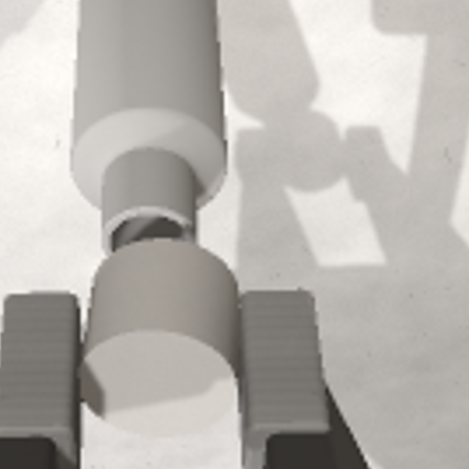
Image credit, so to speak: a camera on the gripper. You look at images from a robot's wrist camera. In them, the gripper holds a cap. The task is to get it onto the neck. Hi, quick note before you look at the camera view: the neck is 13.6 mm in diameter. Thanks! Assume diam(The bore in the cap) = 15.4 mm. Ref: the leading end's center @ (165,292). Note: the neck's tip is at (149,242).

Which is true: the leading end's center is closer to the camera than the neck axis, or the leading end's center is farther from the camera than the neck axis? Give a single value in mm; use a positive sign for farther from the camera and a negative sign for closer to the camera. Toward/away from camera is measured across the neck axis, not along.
0.5
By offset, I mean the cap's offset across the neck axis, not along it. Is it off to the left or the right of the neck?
right
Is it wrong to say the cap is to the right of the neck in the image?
No
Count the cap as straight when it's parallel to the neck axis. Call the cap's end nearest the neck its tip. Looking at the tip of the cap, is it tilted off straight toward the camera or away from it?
Away
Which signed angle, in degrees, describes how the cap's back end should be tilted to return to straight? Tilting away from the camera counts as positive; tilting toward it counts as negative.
+6.1°
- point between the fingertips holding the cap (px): (159,326)
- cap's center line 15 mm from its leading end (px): (157,375)
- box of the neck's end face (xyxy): [101, 208, 198, 274]
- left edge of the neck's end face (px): (100,243)
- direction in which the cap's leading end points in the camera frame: [0.06, -0.70, 0.71]
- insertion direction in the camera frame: [-0.02, -0.77, 0.63]
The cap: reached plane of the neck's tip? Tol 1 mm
no
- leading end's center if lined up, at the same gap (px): (149,290)
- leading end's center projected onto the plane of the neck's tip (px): (164,244)
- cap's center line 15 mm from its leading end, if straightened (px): (167,383)
